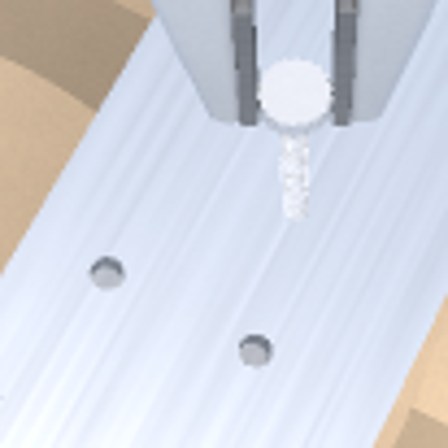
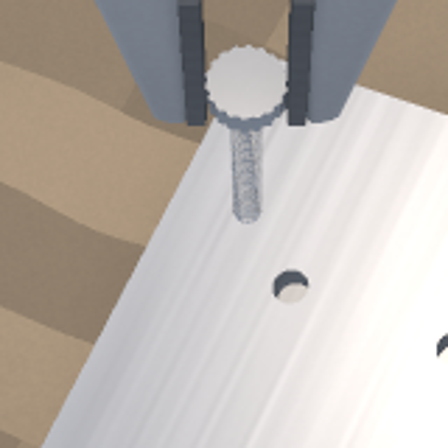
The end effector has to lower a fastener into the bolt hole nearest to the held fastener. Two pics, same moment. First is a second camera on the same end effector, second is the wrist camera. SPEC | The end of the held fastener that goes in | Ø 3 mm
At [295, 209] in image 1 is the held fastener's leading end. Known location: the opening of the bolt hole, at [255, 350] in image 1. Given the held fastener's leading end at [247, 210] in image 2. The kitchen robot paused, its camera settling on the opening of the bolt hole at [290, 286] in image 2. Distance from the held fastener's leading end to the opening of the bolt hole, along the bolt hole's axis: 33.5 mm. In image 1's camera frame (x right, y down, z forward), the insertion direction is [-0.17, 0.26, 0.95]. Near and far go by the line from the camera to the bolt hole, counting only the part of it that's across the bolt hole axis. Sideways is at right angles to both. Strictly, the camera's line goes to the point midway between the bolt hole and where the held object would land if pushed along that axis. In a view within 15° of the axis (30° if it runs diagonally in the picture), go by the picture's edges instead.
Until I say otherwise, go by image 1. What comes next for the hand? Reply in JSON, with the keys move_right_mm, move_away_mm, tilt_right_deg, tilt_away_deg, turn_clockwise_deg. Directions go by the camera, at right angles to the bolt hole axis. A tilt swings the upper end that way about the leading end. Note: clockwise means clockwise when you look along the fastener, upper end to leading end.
{"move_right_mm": 2.8, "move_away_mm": -5.8, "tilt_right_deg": 10, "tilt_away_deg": 2, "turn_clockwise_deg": 0}
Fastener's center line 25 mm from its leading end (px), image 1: [295, 100]
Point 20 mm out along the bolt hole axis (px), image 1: [279, 302]
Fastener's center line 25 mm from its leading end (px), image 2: [246, 91]
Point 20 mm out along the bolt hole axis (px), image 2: [264, 213]
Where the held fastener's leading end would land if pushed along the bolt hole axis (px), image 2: [293, 335]
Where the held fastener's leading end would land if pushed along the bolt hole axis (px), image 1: [253, 304]
